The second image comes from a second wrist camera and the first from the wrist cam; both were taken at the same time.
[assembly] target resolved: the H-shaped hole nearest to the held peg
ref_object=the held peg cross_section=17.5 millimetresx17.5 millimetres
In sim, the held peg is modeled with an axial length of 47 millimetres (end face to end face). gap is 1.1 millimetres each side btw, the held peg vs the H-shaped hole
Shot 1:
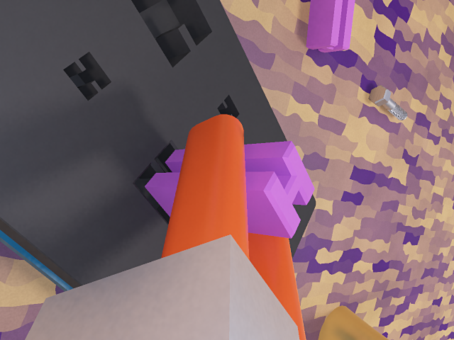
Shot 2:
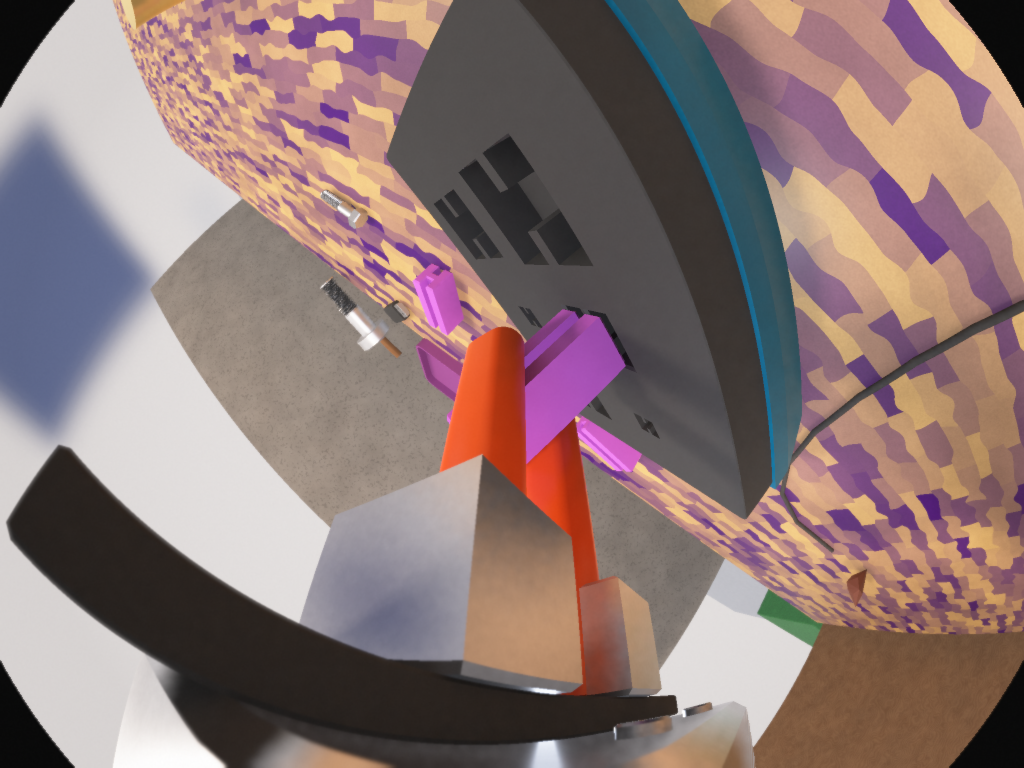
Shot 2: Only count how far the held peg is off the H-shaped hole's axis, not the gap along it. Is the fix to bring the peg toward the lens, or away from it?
Away from the lens, 1 mm.
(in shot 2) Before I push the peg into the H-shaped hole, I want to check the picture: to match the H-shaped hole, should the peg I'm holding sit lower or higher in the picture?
lower
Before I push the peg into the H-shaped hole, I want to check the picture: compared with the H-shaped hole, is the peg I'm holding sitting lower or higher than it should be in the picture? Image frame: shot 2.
higher
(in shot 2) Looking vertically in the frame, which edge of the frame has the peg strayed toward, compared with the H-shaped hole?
The top edge
